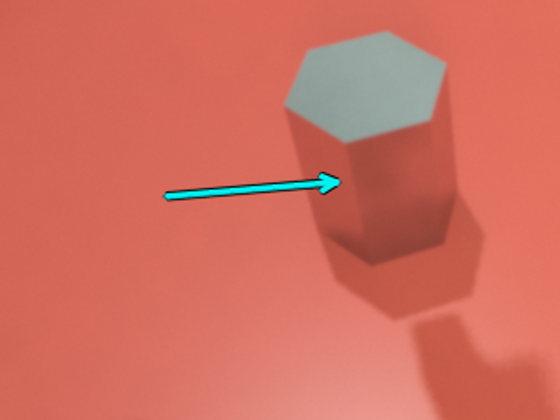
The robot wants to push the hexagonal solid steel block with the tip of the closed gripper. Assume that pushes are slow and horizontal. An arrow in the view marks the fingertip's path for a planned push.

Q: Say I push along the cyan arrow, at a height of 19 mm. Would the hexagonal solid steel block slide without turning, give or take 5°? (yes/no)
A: no
